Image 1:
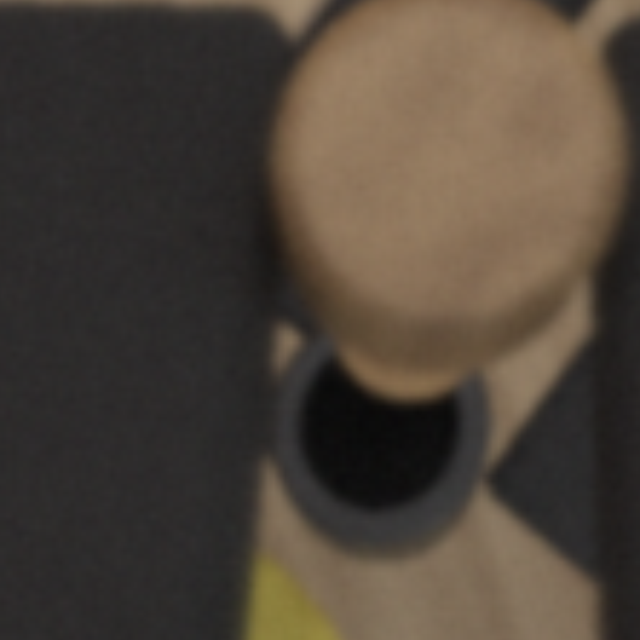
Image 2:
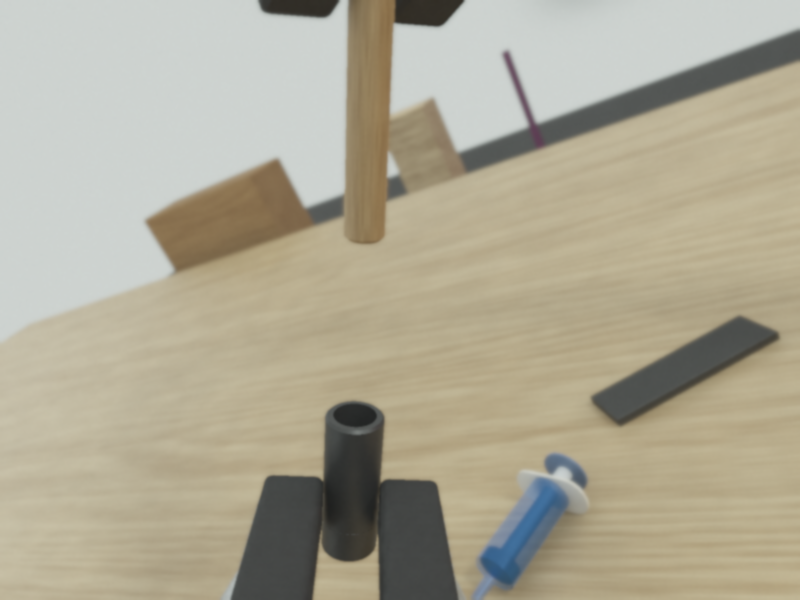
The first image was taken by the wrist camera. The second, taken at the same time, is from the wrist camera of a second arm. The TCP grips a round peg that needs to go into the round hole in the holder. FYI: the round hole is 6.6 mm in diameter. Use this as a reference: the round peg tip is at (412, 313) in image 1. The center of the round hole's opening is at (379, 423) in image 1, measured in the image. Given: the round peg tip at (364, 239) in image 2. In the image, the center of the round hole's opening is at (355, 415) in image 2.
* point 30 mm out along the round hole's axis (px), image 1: (370, 367)
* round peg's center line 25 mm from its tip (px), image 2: (370, 32)
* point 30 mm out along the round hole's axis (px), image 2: (364, 219)
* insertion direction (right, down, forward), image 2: [-0.07, 0.92, 0.38]
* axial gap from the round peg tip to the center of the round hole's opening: 2.8 cm
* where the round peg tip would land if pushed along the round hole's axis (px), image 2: (355, 423)
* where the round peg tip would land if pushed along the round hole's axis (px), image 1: (414, 374)
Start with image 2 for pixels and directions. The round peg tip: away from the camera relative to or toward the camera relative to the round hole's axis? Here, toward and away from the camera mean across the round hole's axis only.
toward
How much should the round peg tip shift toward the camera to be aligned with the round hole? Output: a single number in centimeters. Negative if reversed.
-0.2
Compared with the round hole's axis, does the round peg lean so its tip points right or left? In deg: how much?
right, 1°
